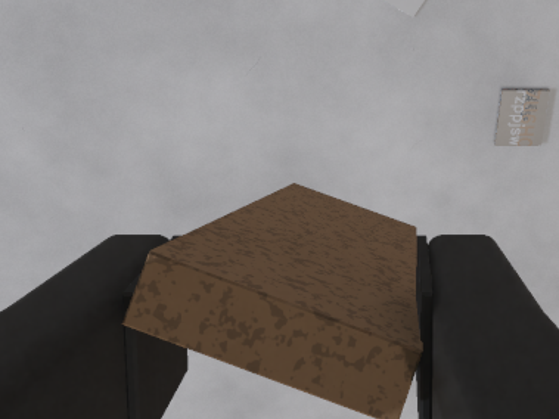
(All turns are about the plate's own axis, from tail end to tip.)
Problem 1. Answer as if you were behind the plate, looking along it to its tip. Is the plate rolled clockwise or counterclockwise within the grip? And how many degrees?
19° clockwise
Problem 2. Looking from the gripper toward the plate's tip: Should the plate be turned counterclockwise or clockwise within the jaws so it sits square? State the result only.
Counterclockwise
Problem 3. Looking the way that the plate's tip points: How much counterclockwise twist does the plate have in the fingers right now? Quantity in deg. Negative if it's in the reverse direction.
-19
